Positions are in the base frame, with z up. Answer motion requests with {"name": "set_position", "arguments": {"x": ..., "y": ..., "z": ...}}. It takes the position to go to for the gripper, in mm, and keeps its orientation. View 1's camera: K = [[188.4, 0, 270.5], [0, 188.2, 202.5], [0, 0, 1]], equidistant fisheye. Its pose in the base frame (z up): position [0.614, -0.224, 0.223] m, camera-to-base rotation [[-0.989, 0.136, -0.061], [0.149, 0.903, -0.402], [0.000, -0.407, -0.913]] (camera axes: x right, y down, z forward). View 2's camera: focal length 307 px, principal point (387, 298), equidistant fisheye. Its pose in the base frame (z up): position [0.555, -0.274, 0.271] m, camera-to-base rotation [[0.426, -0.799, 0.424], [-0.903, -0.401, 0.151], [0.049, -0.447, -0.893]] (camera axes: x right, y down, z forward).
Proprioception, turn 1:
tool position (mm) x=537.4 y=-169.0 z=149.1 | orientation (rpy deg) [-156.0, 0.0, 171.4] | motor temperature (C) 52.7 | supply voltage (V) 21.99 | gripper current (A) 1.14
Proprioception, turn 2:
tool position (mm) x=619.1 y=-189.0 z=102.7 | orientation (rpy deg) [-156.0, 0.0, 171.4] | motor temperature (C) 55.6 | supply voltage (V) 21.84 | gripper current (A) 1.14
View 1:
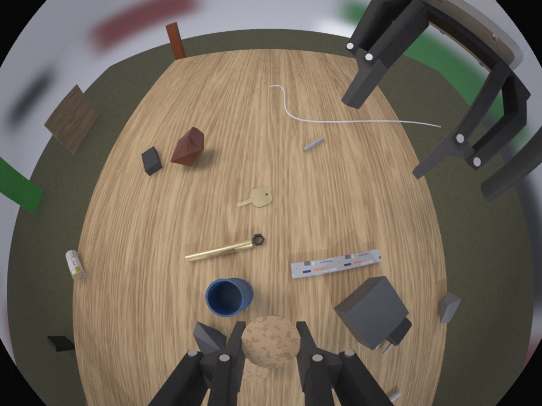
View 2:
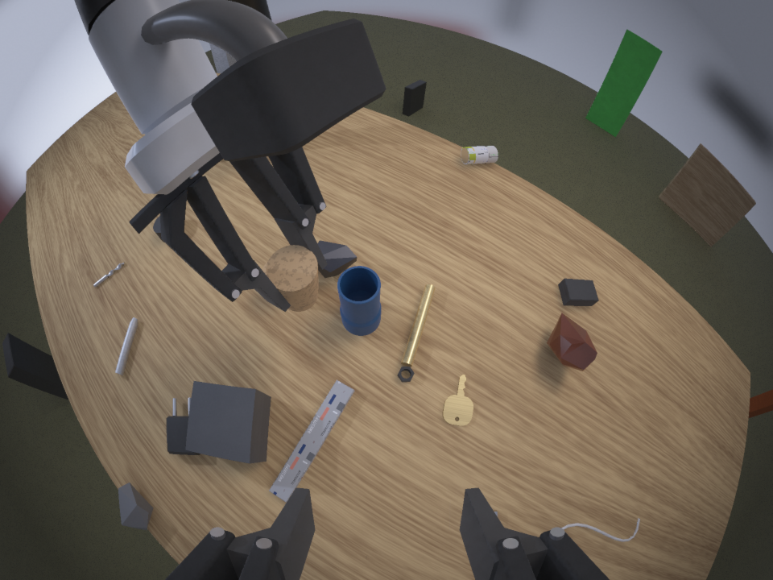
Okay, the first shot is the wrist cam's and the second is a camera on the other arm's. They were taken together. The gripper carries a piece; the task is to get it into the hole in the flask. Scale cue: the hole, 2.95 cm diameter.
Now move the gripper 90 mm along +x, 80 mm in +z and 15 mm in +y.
{"name": "set_position", "arguments": {"x": 709.1, "y": -174.0, "z": 182.7}}

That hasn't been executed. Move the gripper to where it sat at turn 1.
{"name": "set_position", "arguments": {"x": 537.4, "y": -169.0, "z": 149.1}}

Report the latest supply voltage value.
21.84 V

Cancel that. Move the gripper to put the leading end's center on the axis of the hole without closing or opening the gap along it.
{"name": "set_position", "arguments": {"x": 653.9, "y": -216.8, "z": 102.7}}
